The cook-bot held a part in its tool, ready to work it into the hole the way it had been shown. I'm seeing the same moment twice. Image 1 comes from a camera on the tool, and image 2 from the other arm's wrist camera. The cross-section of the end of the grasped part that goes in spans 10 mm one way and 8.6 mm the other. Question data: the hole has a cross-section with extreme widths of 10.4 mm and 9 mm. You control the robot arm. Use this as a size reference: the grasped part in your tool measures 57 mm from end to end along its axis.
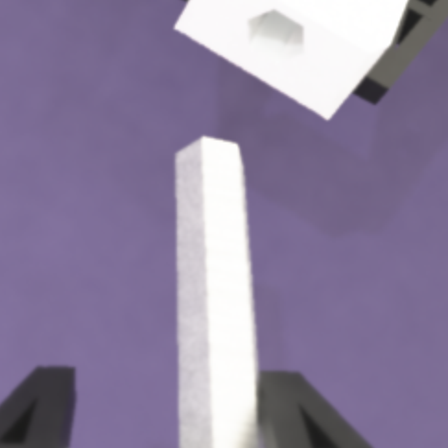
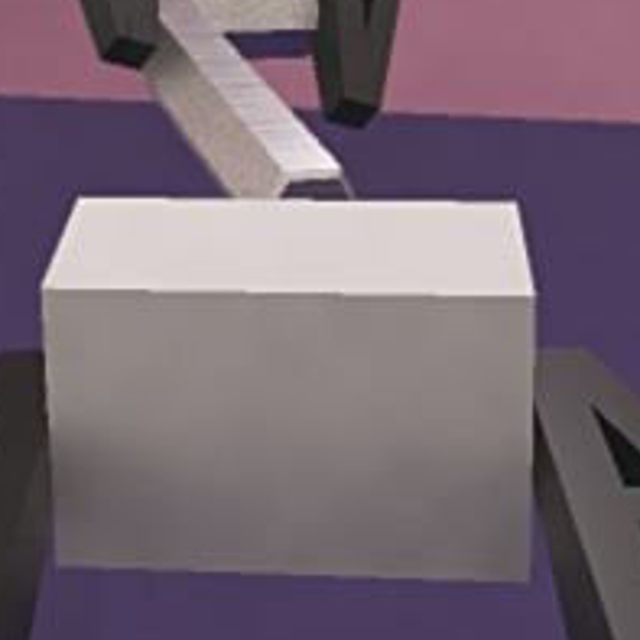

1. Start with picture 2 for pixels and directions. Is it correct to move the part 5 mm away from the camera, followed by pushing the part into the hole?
Not yet. That move goes the wrong way. Tilt the part's tail end 22 deg right, pivoting on its tip. Roll it 5 deg clockwise, as seen from its tail end. Shift the part 5 mm towards the camera. Then guide it straight in.
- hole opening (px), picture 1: (275, 36)
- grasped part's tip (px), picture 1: (209, 157)
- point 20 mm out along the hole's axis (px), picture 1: (234, 114)
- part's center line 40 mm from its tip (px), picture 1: (221, 418)
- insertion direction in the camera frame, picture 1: [0.43, -0.60, 0.67]
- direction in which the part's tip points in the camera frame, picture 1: [0.06, -0.71, 0.70]
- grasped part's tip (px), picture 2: (310, 220)
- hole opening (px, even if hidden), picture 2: (299, 302)
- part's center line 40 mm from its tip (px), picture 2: (179, 56)
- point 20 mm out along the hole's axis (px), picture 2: (309, 192)
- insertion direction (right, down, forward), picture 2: [-0.11, 0.24, -0.97]
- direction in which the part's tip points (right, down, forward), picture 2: [0.27, 0.28, -0.92]
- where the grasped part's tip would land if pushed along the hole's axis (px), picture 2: (298, 363)
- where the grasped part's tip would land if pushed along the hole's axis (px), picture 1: (263, 56)
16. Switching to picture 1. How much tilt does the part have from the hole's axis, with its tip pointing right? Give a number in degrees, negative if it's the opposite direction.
-22
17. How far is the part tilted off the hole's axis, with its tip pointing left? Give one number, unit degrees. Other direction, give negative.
+22
